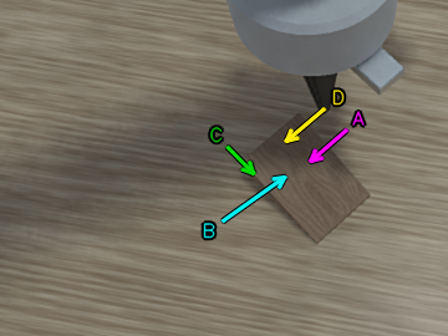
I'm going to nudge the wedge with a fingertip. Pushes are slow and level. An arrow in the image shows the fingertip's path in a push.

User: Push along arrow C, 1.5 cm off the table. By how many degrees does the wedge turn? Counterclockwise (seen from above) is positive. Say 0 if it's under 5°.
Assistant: 13
